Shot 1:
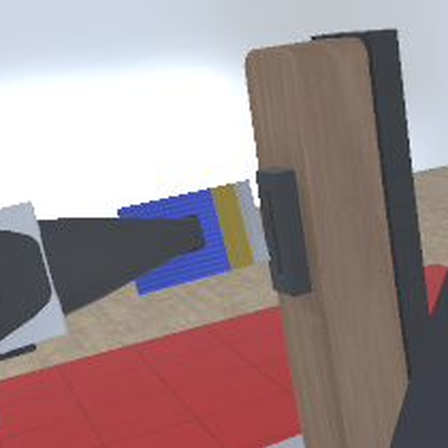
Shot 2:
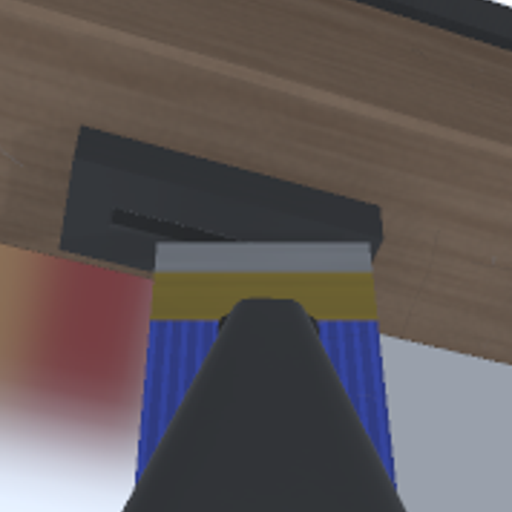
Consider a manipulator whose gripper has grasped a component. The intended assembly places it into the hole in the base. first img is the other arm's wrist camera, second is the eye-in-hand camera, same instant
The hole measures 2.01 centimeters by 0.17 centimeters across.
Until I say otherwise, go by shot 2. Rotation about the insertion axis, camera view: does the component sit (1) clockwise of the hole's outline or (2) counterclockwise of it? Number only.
2
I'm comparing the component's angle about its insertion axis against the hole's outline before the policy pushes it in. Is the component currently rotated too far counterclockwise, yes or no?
Yes.
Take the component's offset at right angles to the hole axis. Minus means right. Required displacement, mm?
4 mm
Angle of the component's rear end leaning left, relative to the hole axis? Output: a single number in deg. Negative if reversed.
-1
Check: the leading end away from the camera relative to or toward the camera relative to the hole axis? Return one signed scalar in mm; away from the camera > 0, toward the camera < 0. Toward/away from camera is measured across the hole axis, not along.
-2
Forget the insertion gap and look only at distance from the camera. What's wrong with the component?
Too close to the camera.
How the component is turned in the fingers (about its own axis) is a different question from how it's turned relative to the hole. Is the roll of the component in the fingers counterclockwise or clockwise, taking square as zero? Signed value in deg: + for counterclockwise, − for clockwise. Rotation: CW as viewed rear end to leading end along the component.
0
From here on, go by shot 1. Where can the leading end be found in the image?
(259, 219)
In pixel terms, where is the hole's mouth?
(273, 233)
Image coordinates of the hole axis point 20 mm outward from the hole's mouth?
(195, 255)
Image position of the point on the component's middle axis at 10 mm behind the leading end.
(220, 229)
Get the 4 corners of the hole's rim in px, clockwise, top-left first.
(265, 190), (269, 191), (282, 276), (278, 275)
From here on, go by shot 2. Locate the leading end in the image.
(263, 246)
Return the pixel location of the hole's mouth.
(219, 244)
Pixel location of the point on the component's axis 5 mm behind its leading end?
(263, 282)
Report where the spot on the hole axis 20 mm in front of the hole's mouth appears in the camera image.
(209, 403)
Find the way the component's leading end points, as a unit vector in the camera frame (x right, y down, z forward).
[0.00, -0.81, 0.59]
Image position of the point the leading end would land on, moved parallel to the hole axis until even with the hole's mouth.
(263, 232)
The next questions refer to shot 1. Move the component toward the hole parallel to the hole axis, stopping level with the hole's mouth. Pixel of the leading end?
(266, 217)
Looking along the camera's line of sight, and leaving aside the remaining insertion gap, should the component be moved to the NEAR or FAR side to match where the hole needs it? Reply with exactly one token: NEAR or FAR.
NEAR
